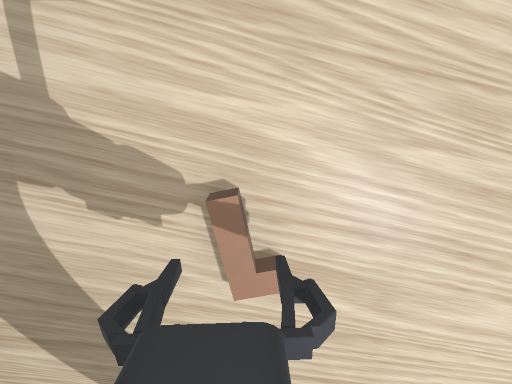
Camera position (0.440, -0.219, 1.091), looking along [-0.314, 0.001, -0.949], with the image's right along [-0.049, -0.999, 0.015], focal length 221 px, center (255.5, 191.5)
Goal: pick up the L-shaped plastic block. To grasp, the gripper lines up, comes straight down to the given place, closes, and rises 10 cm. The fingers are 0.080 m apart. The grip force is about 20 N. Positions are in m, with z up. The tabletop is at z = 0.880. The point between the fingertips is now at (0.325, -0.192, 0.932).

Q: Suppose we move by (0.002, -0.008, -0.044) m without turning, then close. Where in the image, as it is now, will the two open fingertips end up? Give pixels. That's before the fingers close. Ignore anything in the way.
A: (201, 236) and (278, 234)

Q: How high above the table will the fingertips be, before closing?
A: 0.008 m

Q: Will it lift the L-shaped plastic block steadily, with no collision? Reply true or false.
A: true
